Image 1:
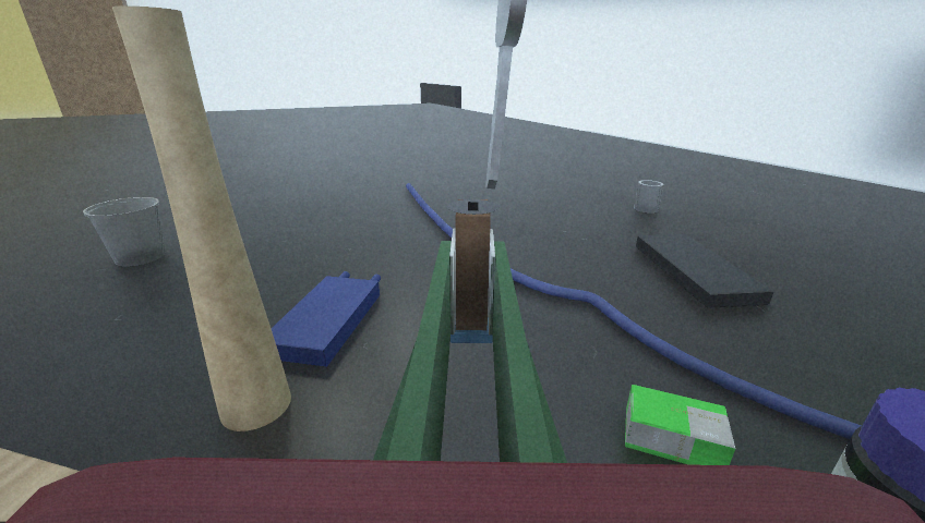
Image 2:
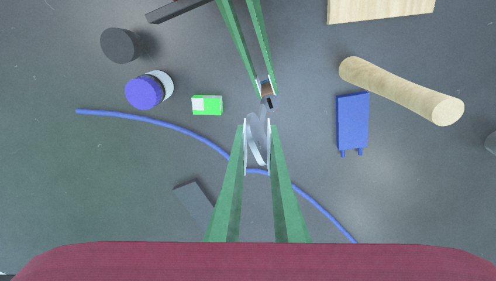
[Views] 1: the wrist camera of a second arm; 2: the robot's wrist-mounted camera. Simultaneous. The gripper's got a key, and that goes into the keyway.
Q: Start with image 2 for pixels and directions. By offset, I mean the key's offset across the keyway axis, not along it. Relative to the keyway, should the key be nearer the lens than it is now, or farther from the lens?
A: Nearer

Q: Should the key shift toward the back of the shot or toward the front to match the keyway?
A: Toward the front

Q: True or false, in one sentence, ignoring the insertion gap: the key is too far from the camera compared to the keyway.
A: True, it is too far from the camera.

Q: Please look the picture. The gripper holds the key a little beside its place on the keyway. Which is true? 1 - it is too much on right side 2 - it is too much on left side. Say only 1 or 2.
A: 2

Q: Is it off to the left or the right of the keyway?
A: left

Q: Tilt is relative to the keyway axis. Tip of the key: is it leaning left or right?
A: Right.

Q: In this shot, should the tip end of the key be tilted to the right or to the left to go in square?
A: It should be tilted to the left.

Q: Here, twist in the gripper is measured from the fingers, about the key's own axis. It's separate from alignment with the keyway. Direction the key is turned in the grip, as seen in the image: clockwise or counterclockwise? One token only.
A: counterclockwise
